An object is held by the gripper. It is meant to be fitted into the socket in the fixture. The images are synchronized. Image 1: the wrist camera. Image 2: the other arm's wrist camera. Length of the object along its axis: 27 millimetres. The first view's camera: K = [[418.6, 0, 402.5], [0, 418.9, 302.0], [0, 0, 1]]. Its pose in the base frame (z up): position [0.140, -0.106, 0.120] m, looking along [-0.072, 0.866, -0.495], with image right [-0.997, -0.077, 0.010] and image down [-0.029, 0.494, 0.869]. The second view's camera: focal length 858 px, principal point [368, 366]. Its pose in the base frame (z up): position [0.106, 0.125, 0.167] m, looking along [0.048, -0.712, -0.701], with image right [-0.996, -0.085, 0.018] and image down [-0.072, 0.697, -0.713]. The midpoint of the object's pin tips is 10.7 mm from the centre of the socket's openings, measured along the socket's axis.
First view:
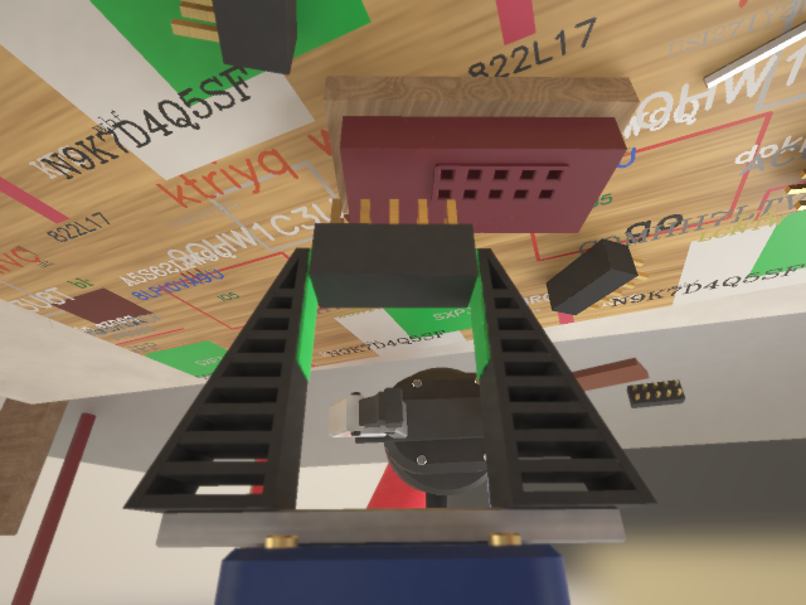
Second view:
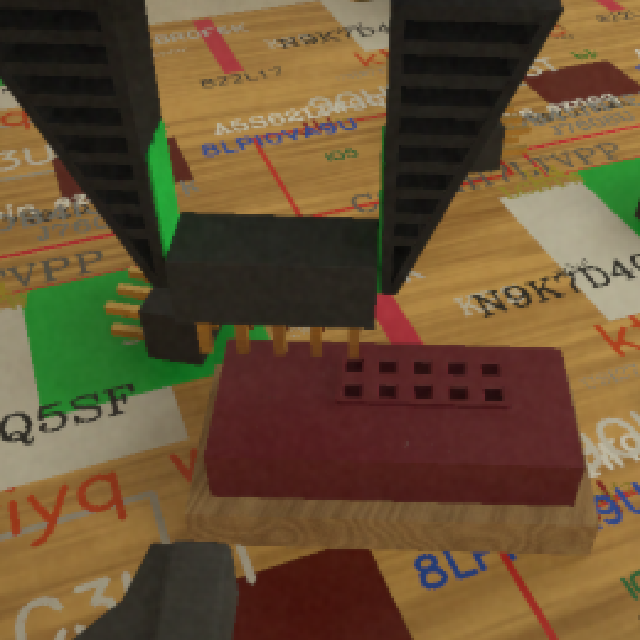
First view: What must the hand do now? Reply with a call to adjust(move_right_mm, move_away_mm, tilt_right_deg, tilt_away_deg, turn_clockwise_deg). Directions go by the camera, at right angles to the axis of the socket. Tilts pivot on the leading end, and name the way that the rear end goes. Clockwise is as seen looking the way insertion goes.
adjust(31.2, 5.4, 0, 0, 0)
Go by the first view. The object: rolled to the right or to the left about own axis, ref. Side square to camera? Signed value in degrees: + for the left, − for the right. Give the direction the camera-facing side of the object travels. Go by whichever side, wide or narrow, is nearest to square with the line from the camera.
0
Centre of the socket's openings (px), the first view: [497, 185]
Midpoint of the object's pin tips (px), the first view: [394, 211]
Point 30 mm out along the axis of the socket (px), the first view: [511, 267]
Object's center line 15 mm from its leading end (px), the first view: [393, 253]
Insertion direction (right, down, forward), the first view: [-0.01, -0.87, 0.49]
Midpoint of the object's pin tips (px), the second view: [282, 339]
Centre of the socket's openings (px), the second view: [422, 378]
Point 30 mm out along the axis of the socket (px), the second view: [431, 276]
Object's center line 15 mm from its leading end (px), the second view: [278, 287]
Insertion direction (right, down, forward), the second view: [-0.02, 0.71, 0.70]
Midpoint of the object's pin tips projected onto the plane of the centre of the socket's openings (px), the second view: [284, 374]
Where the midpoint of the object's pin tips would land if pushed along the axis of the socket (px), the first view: [394, 184]
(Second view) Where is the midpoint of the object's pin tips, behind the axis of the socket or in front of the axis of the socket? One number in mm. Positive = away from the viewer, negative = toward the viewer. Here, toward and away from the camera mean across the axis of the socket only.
1.2
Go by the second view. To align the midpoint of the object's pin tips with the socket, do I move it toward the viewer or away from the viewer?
Toward
